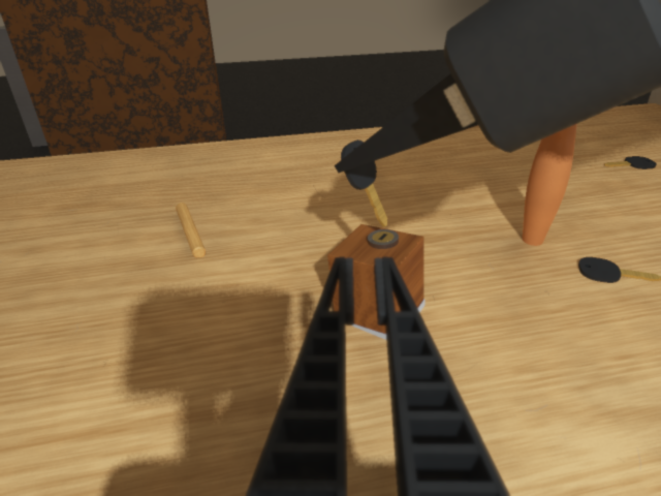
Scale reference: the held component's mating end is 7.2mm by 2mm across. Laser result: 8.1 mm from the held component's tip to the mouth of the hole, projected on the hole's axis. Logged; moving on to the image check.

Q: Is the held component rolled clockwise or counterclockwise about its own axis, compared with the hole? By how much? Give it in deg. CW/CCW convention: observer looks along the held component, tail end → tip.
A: Hard to tell from this view: somewhere between 22° clockwise and 19° counterclockwise. A closer look or another angle would help.
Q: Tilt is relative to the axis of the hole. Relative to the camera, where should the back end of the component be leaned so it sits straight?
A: Toward the camera
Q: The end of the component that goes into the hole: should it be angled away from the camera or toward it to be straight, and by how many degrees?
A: Away from the camera, 10°
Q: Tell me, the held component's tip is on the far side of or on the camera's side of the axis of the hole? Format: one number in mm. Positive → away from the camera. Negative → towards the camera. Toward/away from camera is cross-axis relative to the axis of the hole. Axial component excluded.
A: -0.9
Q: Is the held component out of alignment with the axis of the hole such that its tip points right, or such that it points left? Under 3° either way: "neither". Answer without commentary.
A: right
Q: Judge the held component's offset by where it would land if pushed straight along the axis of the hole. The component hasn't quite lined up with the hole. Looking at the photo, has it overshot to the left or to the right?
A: It has overshot to the right.
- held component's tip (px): [385, 225]
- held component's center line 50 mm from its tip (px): [352, 149]
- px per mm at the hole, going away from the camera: 0.8
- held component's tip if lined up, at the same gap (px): [382, 225]
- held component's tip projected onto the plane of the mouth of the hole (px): [385, 237]
